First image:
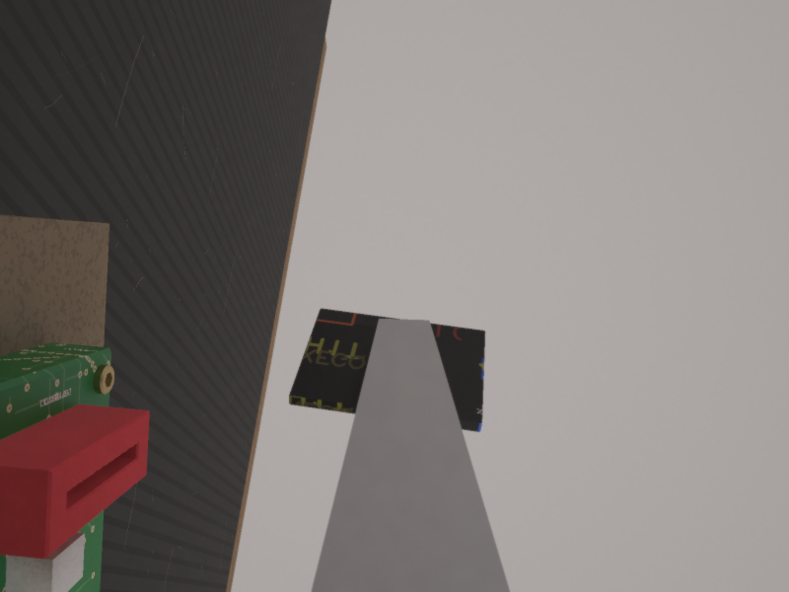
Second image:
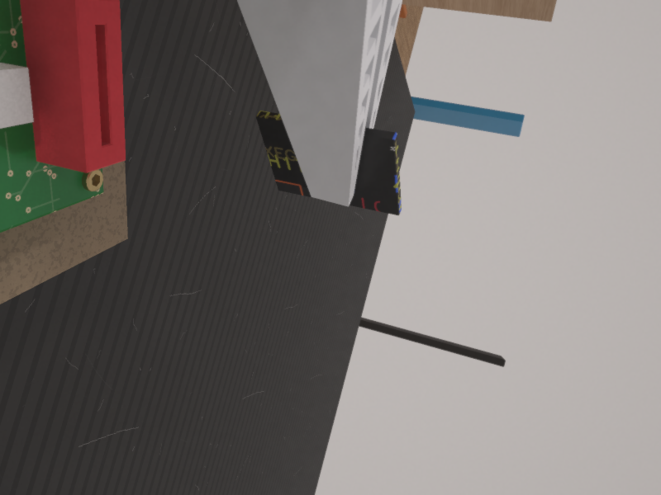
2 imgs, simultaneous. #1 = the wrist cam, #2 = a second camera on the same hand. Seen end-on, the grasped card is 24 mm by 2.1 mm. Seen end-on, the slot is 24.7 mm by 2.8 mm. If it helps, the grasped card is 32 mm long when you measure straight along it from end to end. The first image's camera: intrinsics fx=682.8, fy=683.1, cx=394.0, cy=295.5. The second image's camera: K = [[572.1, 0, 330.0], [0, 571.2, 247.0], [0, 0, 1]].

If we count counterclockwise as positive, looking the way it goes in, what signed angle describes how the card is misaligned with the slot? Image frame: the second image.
32°

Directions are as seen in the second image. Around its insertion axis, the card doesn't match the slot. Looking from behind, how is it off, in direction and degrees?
Counter-clockwise by 32°

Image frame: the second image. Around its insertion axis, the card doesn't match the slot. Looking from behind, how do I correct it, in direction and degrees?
Clockwise by 32°

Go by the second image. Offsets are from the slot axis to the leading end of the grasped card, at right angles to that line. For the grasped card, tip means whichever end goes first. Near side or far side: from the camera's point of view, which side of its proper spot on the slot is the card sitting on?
Far side

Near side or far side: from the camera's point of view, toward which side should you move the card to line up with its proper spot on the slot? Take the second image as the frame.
Near side

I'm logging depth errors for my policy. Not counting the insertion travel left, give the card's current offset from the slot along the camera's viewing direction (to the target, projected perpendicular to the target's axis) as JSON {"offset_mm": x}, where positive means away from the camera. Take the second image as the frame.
{"offset_mm": 23.3}

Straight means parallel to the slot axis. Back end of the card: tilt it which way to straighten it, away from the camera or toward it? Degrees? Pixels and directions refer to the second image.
Away from the camera, 3°

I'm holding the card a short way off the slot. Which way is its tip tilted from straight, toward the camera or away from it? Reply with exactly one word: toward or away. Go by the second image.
away

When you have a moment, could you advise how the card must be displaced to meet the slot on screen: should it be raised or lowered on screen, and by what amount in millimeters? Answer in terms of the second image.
Raised, 7.2 mm
